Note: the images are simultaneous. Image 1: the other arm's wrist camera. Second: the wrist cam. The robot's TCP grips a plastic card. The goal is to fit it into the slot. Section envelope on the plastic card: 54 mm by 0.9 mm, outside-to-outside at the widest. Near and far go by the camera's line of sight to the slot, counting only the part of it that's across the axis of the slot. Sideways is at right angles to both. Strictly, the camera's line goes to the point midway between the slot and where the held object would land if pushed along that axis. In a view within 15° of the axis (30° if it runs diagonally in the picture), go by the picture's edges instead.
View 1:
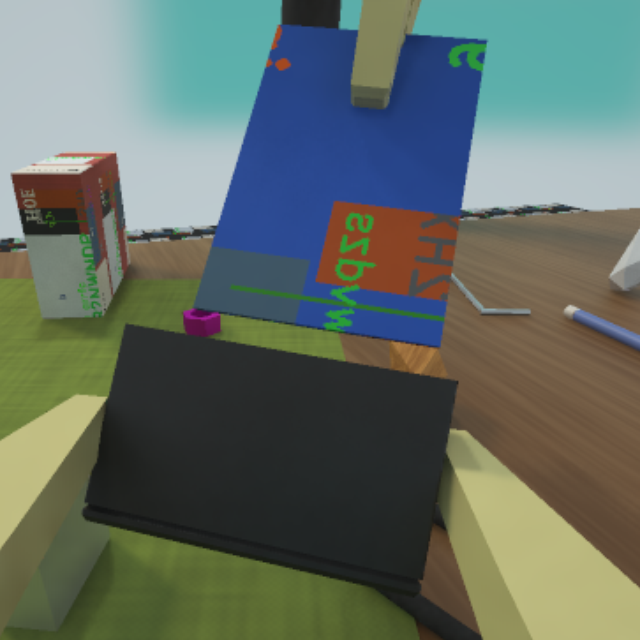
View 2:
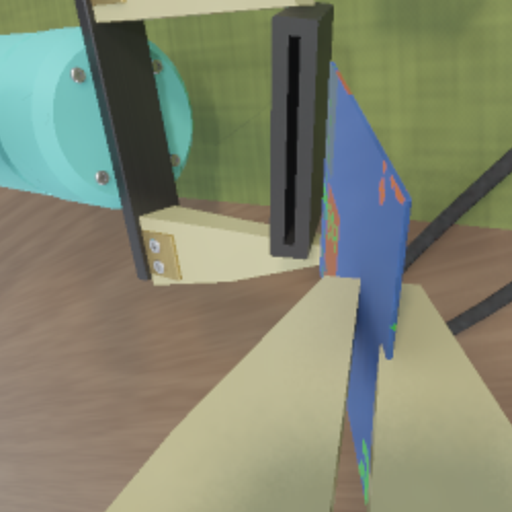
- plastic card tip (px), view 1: (312, 327)
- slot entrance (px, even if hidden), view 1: (287, 356)
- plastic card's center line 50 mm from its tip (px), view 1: (354, 143)
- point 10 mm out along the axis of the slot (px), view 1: (297, 307)
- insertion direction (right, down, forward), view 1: [-0.20, 0.98, -0.08]
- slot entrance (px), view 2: (291, 148)
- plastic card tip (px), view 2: (326, 172)
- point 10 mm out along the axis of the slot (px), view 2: (285, 160)
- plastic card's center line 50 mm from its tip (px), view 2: (352, 263)
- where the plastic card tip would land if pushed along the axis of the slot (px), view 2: (329, 161)
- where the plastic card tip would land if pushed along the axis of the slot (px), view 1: (303, 368)
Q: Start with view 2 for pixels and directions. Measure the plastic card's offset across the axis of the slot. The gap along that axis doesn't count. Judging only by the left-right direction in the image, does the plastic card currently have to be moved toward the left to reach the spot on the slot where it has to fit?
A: Yes
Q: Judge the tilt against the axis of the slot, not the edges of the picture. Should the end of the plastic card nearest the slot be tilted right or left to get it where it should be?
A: right
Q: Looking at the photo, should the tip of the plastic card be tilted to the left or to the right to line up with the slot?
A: To the right.
